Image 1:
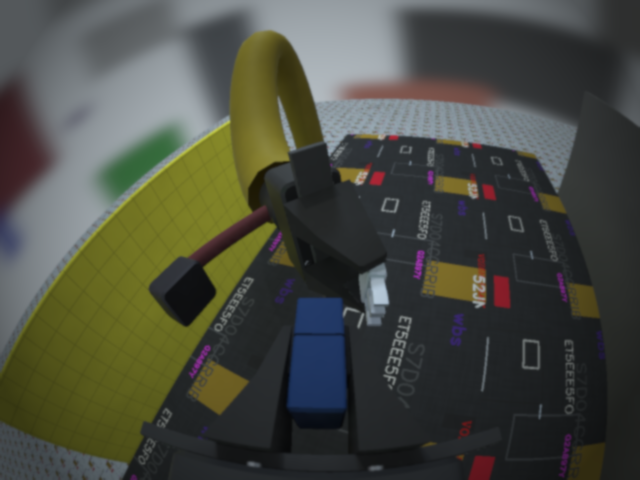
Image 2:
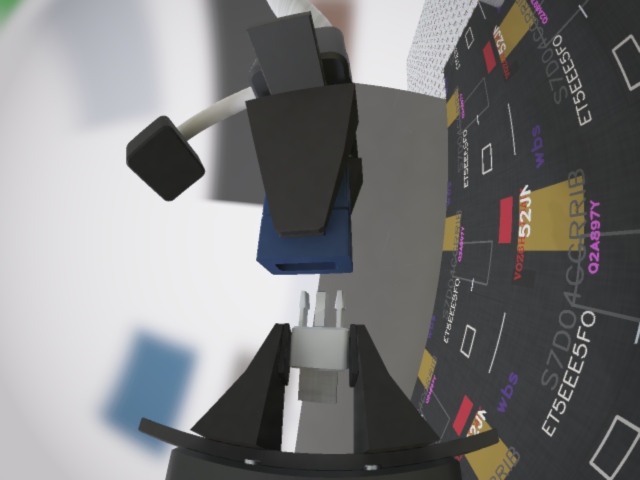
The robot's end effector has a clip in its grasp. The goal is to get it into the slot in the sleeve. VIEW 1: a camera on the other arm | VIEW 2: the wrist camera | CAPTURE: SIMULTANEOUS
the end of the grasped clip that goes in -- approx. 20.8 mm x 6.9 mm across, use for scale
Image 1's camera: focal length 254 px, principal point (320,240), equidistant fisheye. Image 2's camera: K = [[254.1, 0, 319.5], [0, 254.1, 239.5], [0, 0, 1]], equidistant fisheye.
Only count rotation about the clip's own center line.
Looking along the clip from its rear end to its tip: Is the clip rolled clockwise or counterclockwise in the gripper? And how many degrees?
Counterclockwise, 11.6°
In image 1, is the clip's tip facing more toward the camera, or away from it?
Toward
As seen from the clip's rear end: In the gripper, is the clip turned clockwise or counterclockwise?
Counterclockwise
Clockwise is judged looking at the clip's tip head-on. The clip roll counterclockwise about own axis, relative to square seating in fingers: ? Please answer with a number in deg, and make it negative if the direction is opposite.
-11.6
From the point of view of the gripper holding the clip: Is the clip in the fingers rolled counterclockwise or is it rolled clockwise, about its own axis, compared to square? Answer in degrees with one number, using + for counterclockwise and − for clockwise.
11.6
